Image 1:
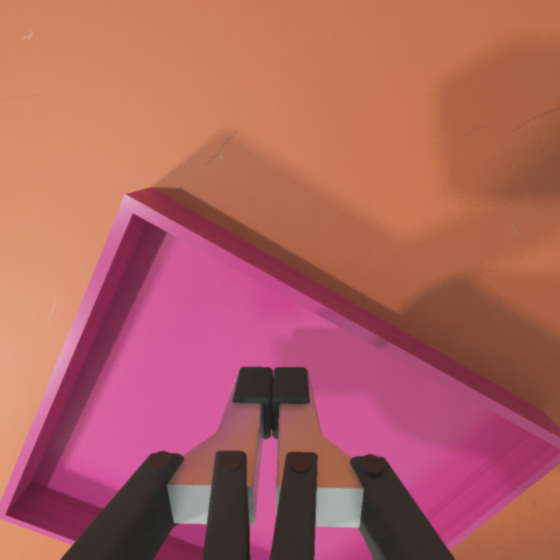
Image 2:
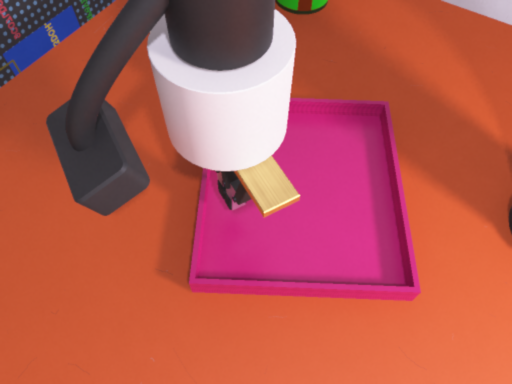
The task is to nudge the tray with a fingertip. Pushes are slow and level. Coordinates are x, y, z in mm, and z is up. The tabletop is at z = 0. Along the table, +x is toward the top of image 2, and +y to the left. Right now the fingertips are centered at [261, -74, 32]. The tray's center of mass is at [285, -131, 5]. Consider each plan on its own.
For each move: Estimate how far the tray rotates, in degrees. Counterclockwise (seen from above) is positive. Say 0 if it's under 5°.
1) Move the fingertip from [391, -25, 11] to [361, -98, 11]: -19
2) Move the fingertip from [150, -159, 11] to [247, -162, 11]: 13
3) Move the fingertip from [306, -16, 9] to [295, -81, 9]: 0
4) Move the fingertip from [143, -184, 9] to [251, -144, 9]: 0
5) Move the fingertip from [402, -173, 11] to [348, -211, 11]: -18
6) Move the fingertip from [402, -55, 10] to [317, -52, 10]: 24
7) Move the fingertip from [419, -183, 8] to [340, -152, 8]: 0
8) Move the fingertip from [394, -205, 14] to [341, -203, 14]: -13
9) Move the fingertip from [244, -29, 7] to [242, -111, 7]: 22
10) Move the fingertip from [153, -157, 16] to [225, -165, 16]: 10
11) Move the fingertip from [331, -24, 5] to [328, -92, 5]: -12
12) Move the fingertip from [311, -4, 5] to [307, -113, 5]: -10
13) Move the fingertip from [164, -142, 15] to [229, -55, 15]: -22
